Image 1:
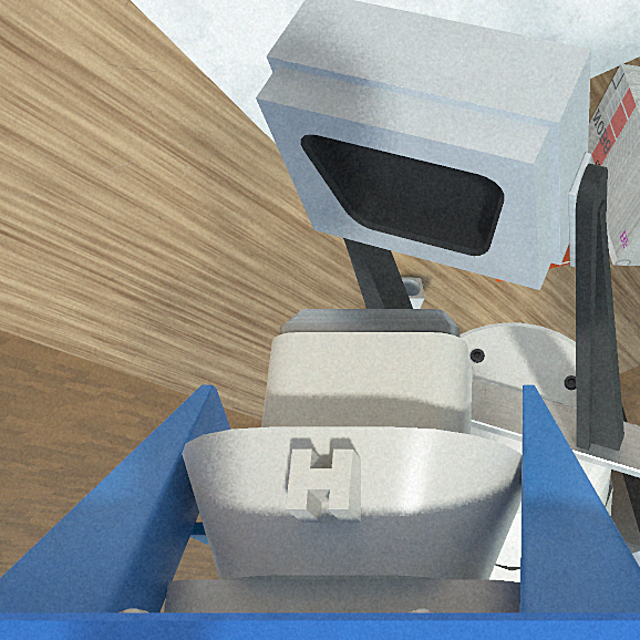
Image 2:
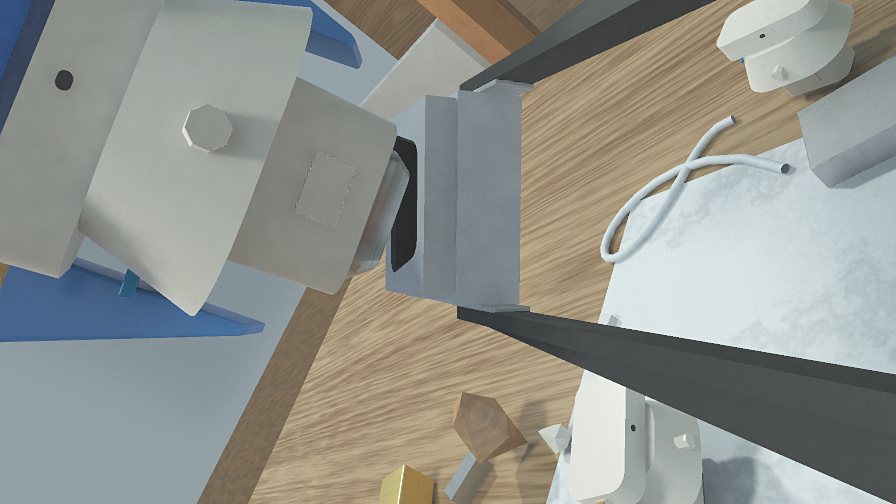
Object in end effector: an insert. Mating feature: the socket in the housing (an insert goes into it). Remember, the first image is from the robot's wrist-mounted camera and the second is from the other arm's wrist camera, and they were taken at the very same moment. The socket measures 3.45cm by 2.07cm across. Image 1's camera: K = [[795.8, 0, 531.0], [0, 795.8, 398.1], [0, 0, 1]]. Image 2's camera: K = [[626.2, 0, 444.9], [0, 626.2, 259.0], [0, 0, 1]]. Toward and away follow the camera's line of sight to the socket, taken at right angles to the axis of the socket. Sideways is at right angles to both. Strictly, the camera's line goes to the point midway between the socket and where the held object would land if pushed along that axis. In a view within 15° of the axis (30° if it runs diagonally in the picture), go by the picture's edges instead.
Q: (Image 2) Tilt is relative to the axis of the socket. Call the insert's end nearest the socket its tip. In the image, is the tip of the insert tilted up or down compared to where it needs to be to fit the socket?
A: down
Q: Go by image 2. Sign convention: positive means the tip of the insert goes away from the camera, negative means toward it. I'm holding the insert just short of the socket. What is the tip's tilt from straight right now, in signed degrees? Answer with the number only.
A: 5.0
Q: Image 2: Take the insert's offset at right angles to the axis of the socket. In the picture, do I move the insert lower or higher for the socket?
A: Move it higher in the picture.
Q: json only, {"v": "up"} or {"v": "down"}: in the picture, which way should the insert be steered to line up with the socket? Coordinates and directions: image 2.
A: {"v": "up"}
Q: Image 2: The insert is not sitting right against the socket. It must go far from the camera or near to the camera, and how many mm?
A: Far from the camera, by 25.3 mm.
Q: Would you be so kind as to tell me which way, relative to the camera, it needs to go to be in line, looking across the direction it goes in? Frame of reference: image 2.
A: Away from the camera
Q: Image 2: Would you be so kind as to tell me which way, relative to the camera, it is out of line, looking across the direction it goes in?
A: Toward the camera
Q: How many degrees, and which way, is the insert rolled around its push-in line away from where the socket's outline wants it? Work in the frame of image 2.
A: 3.2° clockwise.
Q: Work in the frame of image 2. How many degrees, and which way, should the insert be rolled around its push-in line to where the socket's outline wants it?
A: 3.2° counterclockwise.
